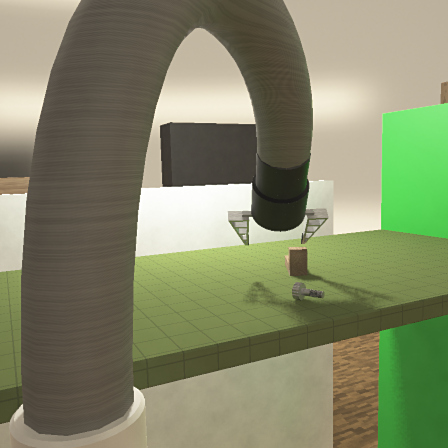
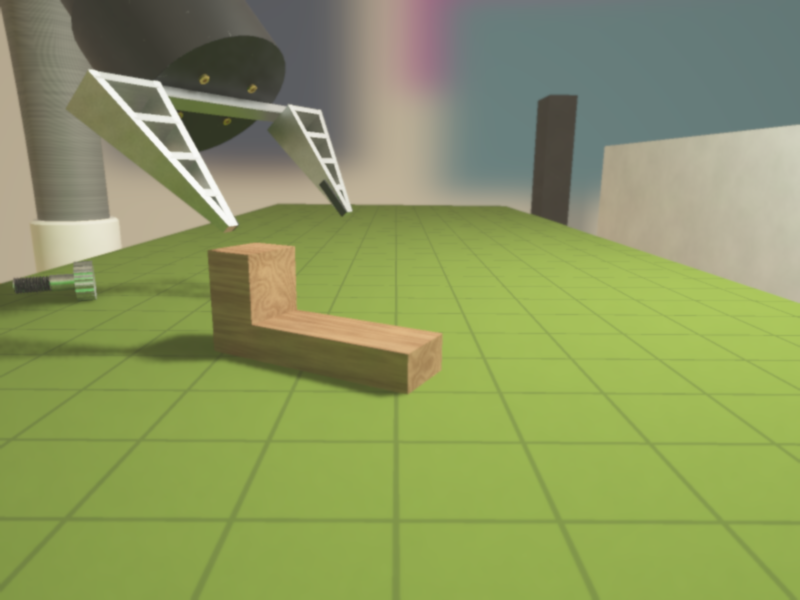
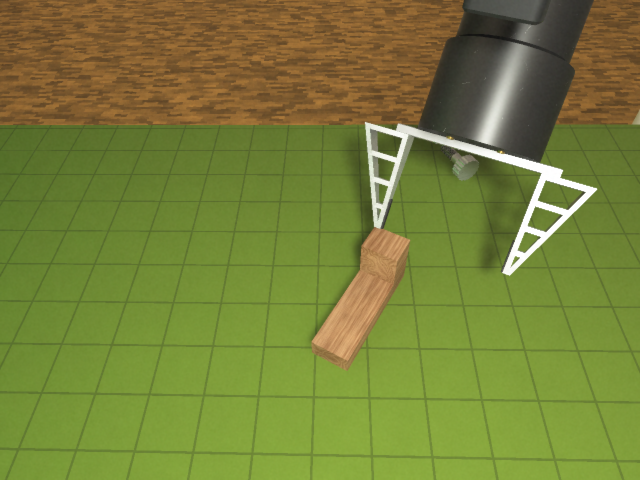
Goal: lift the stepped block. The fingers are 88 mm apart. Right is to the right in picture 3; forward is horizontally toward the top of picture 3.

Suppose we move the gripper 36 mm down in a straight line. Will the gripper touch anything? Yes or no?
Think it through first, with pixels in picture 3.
Path of the gripper's tip: (439, 249) to (431, 279)
Height above the table: 54 mm to 19 mm
After 9 mm, a finger hits the stepped block at (376, 234).
Answer: Yes
